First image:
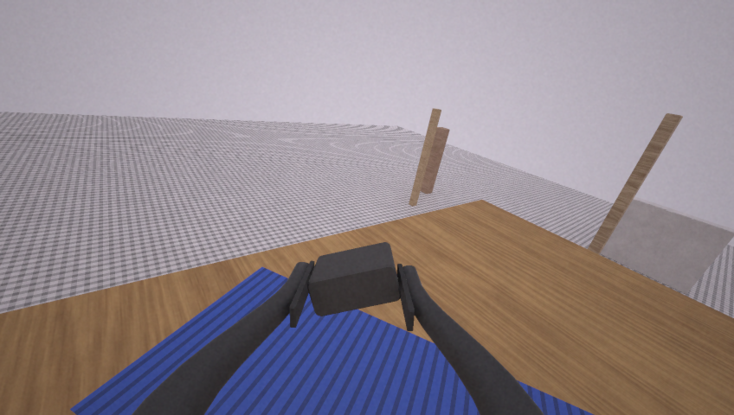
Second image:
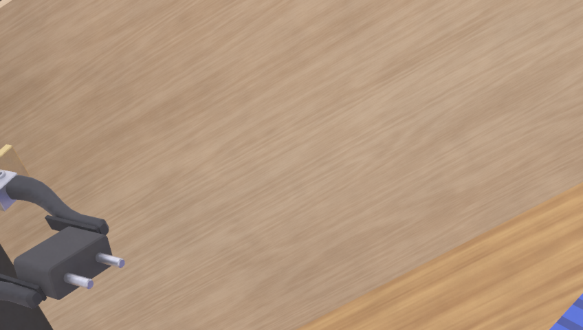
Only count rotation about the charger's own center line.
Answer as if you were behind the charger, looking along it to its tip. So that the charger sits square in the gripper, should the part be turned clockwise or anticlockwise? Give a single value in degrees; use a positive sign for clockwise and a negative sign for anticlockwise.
15

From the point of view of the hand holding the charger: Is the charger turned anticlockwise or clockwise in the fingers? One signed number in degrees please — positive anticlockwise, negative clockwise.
15

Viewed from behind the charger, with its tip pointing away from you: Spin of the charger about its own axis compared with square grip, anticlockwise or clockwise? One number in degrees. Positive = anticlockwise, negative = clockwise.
15
